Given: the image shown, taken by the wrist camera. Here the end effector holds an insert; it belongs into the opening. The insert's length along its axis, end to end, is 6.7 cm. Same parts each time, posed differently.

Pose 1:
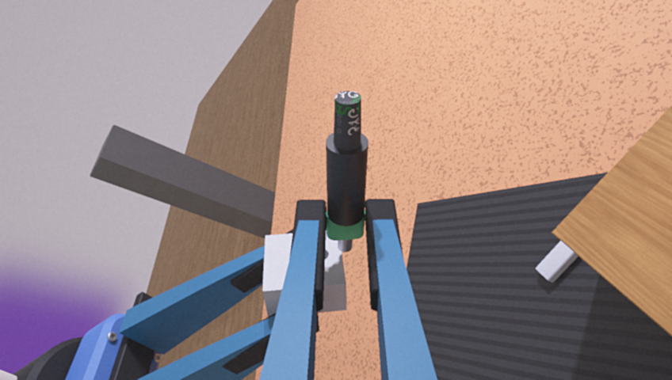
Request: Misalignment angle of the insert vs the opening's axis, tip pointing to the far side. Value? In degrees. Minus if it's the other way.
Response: 4
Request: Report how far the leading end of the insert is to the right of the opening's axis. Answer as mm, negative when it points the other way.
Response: 9.8

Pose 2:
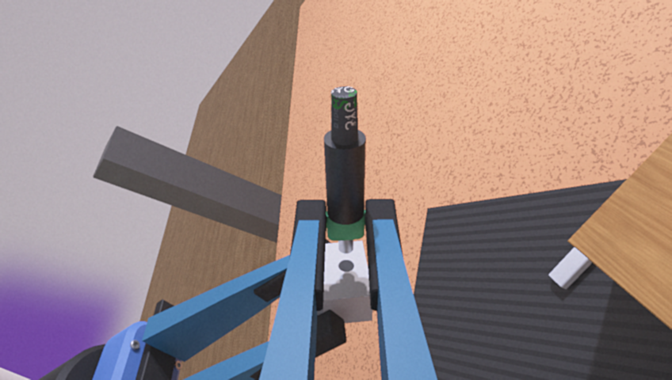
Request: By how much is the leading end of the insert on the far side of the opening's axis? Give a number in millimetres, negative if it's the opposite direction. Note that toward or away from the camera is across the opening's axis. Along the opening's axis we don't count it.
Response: 0.0
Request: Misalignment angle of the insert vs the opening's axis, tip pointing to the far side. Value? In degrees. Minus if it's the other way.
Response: 0
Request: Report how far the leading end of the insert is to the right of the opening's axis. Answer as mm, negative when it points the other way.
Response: 0.0

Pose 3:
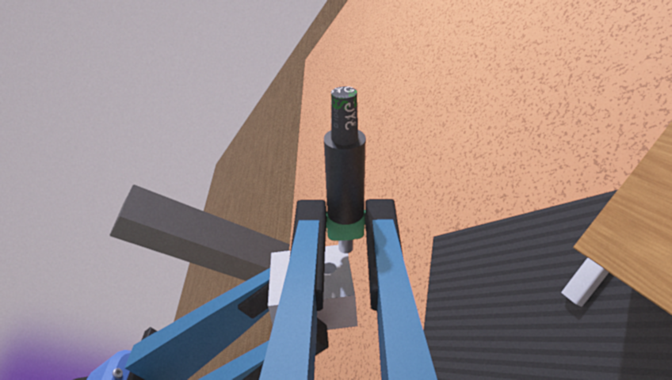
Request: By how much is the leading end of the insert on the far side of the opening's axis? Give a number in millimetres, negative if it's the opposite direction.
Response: 5.7
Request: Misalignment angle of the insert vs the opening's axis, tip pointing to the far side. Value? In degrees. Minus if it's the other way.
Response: 7
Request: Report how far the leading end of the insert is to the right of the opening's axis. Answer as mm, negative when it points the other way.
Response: 7.7

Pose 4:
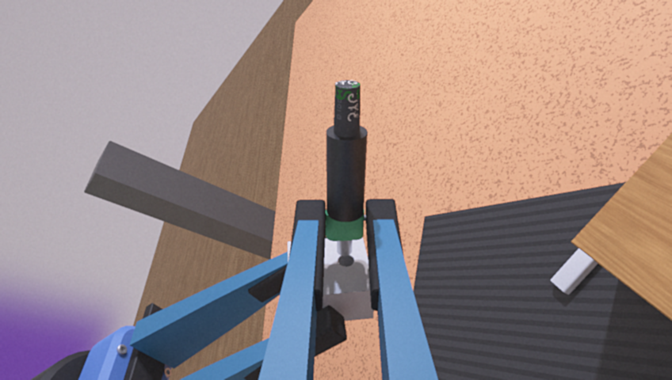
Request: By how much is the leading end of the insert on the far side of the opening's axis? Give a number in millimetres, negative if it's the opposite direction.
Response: 1.9
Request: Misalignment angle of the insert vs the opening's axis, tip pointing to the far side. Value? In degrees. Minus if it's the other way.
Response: -4
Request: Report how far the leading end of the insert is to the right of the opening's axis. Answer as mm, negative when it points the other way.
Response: -0.7

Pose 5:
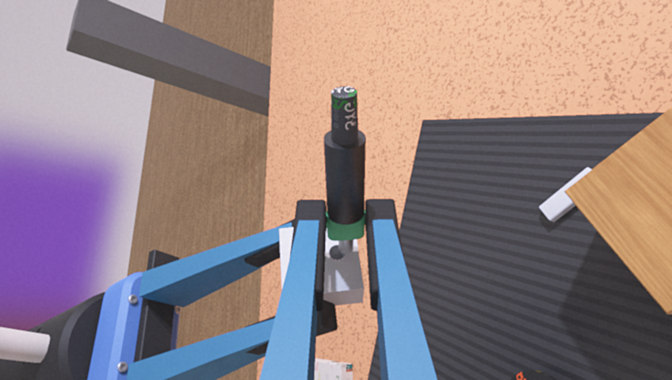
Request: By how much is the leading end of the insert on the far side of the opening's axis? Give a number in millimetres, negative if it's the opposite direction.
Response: 0.4
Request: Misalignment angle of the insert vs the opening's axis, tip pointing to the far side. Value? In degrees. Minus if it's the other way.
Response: -18
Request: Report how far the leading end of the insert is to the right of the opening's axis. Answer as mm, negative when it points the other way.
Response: 3.5

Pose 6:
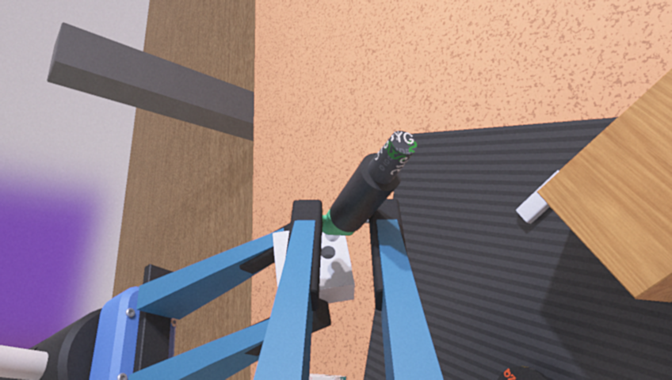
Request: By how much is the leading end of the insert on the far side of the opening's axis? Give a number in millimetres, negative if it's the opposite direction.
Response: 1.1
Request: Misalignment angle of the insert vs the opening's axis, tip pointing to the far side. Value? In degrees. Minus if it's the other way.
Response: 7
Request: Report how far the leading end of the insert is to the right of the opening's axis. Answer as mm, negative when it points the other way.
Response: 1.6

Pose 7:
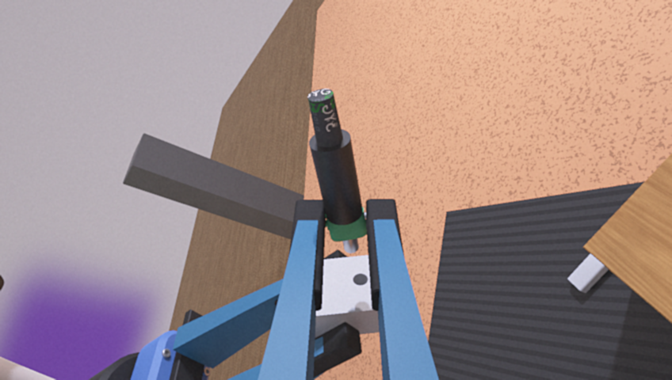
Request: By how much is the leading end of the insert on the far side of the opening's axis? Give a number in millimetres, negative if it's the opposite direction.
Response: -2.1
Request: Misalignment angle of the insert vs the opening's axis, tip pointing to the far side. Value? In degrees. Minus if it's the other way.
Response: 0
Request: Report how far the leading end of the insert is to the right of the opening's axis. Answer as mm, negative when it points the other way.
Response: -2.6

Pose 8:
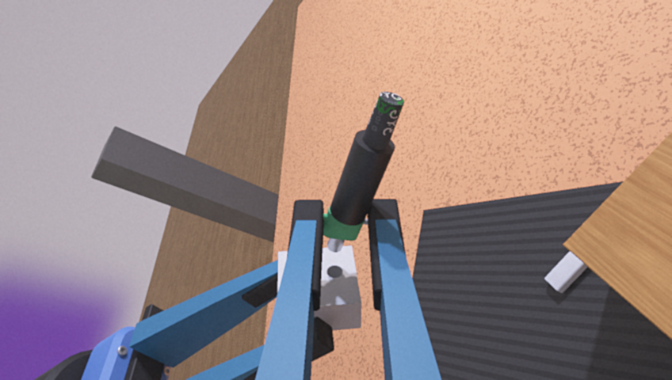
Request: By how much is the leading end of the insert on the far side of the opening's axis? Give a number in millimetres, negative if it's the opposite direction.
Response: 4.3
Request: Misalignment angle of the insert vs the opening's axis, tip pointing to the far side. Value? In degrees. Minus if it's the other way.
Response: 1
